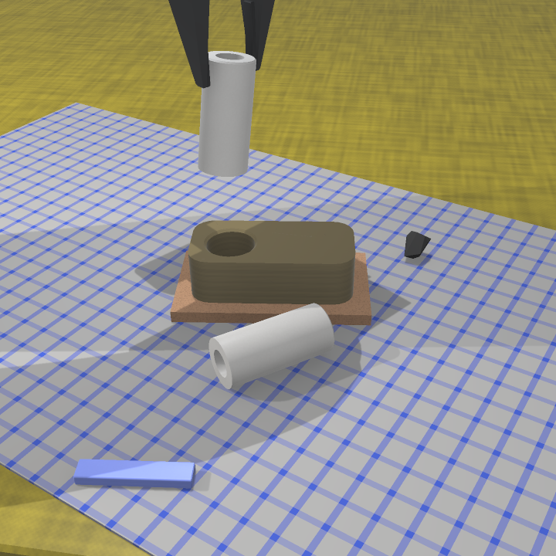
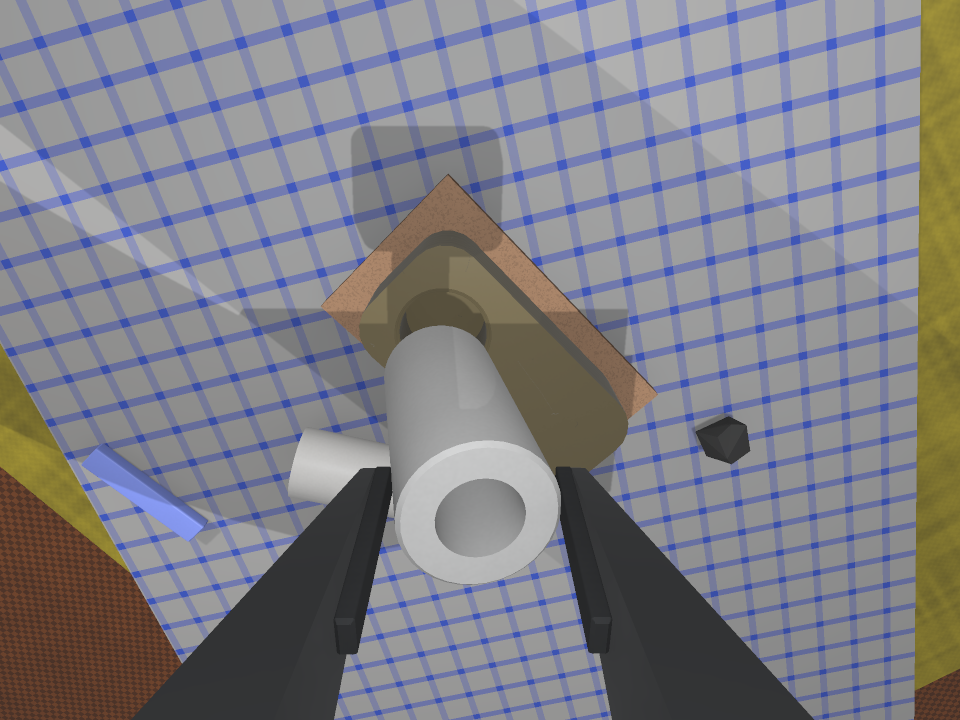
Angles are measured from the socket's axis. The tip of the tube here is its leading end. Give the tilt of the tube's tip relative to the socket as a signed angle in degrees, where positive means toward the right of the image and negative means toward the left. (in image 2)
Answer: -8.7°
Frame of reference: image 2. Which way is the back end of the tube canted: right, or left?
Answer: It's canted right.
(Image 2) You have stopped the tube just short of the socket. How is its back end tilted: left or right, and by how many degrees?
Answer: Right, 8.7°
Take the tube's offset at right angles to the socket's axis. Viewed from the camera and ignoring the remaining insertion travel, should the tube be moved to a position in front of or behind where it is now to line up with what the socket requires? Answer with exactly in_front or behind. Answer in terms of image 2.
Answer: behind
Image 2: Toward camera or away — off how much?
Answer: 4.0 mm toward the camera.
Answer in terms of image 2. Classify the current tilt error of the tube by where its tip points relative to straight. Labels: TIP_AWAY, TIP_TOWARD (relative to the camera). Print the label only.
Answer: TIP_AWAY
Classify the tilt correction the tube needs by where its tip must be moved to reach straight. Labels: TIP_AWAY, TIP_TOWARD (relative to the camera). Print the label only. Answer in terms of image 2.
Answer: TIP_TOWARD
